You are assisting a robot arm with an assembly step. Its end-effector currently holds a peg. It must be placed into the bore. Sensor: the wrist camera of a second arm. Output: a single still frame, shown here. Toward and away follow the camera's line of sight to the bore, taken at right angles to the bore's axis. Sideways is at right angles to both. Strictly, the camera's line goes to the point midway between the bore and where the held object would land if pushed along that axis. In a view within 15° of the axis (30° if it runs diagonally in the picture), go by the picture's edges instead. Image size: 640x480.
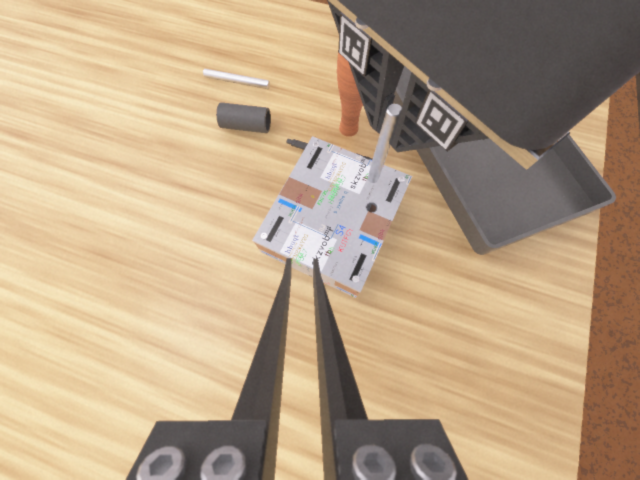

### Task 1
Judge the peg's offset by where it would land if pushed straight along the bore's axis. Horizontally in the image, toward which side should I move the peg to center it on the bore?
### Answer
The right.
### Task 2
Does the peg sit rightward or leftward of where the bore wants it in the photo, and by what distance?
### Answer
Leftward, 5.2 mm
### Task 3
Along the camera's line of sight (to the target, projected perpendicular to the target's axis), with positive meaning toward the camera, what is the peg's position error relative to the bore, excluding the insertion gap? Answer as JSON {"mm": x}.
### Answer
{"mm": -13.2}
